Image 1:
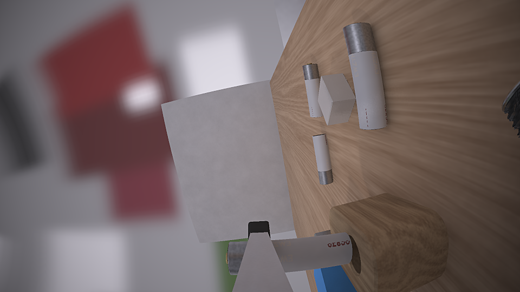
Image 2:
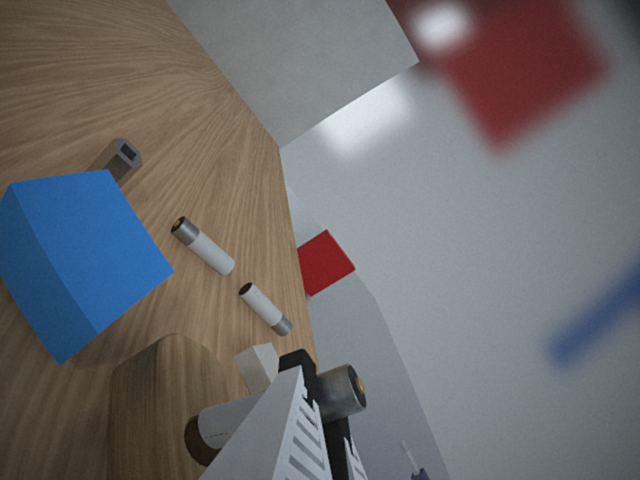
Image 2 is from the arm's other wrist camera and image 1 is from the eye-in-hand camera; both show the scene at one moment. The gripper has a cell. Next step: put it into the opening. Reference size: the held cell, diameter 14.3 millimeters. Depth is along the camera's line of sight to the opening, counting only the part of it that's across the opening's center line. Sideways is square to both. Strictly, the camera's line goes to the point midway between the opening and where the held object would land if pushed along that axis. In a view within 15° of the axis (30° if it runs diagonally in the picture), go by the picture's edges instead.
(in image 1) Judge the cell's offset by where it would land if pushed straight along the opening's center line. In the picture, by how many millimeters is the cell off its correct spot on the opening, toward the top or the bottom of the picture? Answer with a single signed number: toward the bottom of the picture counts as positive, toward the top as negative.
-4.2 mm

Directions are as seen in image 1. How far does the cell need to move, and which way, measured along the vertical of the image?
4.2 mm toward the bottom

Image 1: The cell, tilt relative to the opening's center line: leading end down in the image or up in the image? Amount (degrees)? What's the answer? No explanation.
5 degrees down

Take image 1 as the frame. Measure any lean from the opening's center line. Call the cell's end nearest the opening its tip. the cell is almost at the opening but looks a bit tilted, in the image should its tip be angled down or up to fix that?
its tip should be angled up.

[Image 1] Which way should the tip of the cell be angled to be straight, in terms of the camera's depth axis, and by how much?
Toward the camera, 7°

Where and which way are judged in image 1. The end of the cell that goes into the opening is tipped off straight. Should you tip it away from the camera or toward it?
toward

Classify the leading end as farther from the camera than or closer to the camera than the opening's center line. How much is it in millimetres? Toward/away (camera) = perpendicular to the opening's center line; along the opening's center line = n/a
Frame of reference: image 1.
3.3 mm farther
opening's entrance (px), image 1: x=353, y=255
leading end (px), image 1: x=346, y=247
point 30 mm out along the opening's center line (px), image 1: x=282, y=271
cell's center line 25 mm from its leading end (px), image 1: x=290, y=255
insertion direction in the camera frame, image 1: [0.98, -0.18, -0.03]
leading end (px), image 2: x=211, y=428
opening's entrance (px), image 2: x=206, y=442
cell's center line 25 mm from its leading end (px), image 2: x=278, y=412
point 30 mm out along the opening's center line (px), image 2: x=281, y=415
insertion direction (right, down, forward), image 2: [-0.83, 0.53, 0.17]
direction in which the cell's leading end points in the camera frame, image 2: [-0.90, 0.41, 0.13]
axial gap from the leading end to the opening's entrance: 1.1 mm
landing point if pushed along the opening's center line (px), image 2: x=209, y=429
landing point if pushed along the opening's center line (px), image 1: x=349, y=247
